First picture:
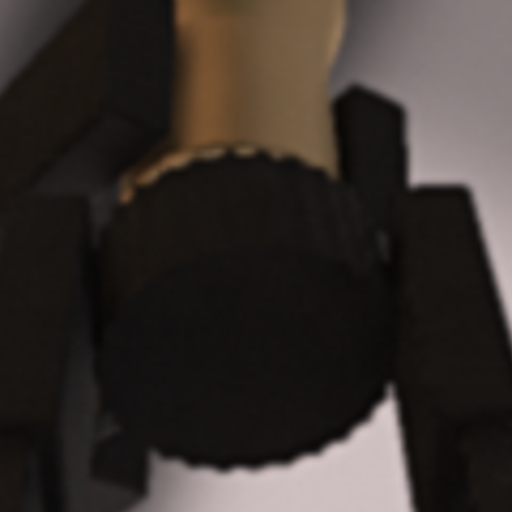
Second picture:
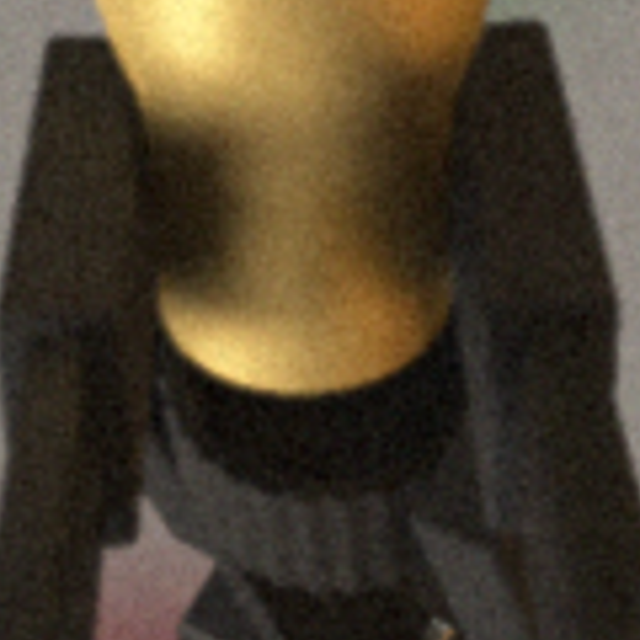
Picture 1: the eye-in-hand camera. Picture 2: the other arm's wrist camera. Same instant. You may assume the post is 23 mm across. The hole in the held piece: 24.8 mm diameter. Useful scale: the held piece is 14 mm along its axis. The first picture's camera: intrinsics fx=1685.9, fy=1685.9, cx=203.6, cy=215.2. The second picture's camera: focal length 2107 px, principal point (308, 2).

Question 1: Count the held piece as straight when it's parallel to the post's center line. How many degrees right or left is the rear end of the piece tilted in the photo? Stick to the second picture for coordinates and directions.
3° right.
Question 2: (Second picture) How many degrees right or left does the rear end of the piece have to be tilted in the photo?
3° left.
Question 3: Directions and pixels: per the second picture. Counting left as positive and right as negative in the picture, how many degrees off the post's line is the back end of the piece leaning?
-3°
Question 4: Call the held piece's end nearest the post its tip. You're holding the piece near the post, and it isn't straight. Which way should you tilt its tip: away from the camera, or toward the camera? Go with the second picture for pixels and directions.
away
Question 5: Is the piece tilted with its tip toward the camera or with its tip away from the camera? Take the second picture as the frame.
It's tilted 11° with its tip toward the camera.
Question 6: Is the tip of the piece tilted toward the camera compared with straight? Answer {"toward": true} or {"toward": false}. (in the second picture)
{"toward": true}
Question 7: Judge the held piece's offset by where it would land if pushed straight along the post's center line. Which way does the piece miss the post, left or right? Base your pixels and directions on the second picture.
right
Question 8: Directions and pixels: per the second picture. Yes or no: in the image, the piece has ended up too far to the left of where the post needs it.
No
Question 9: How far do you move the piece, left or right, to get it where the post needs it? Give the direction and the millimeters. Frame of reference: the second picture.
2.0 mm left
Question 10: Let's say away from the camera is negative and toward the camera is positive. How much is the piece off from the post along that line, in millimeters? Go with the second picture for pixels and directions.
-2.7 mm
